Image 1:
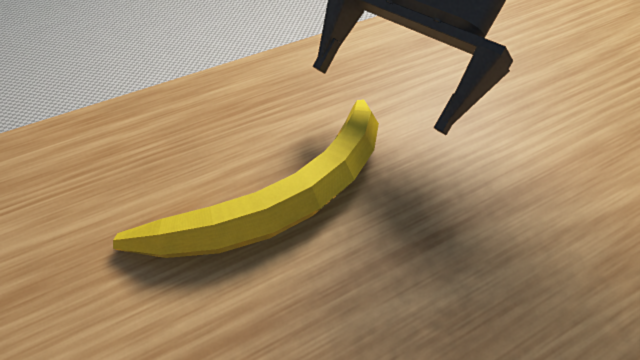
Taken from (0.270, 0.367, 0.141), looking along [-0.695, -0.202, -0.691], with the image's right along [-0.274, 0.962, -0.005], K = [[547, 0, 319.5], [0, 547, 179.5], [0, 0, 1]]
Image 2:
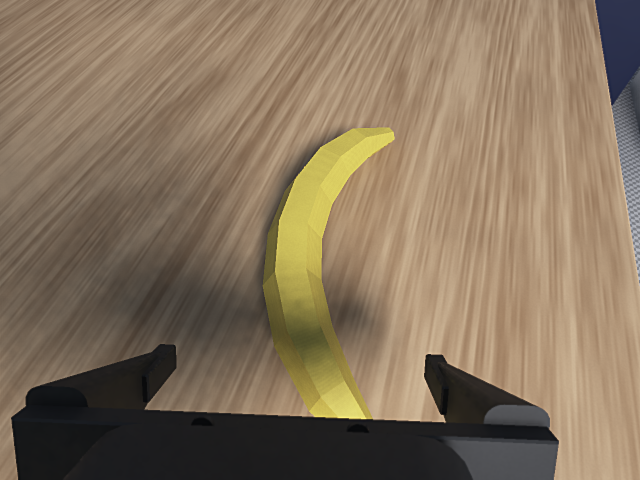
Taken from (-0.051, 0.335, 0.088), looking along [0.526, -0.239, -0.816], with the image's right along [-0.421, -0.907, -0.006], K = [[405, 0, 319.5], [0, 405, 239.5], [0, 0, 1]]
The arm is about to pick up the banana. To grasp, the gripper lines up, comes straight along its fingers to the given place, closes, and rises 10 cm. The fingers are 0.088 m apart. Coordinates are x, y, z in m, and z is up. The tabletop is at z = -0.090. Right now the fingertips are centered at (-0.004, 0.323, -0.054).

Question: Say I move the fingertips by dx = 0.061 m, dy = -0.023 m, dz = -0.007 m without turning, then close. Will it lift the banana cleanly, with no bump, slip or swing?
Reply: No
